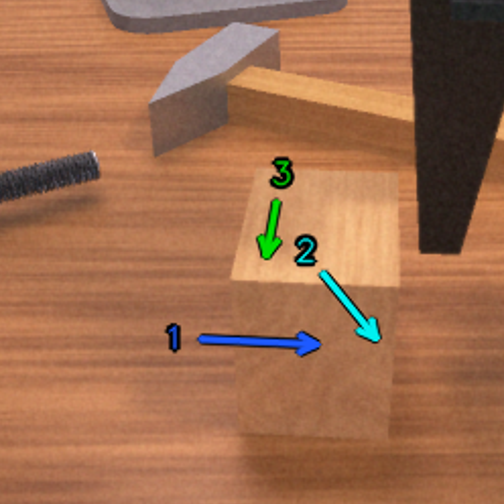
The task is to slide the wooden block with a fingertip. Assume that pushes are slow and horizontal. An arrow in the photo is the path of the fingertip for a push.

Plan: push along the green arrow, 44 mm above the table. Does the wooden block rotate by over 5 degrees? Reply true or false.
true
